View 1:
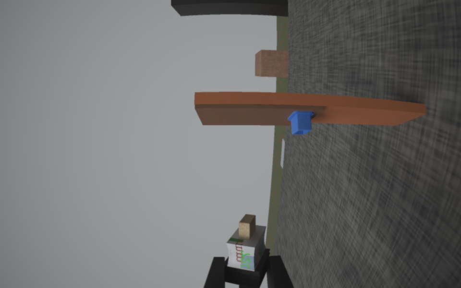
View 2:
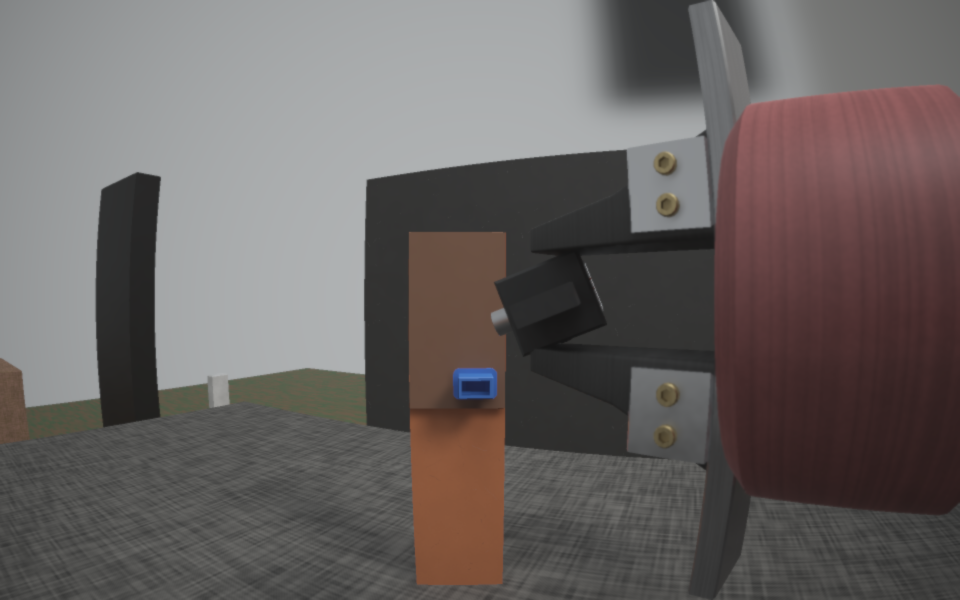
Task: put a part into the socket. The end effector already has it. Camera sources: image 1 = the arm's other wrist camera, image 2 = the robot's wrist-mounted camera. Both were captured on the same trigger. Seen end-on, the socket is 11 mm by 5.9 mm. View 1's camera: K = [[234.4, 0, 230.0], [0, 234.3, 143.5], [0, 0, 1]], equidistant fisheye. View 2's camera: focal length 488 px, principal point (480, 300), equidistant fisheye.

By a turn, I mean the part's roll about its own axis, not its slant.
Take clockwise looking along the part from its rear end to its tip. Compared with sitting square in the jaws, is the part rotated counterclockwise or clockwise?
counterclockwise

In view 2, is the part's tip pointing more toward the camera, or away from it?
away
